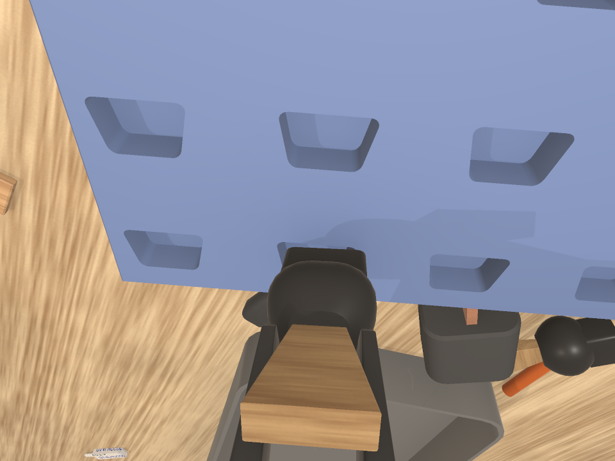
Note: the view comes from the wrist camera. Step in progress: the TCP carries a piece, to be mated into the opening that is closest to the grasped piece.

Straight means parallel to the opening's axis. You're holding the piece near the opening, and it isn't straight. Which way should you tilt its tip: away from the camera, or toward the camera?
toward

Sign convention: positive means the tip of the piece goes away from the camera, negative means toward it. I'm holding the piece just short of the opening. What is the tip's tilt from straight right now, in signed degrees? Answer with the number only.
19

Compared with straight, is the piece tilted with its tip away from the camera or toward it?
It's tilted with its tip away from the camera.

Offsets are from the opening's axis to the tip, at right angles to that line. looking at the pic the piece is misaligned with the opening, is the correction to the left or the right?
to the left

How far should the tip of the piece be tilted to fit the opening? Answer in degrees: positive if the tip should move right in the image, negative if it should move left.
-2°

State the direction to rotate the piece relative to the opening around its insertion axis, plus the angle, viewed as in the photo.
clockwise, 4°
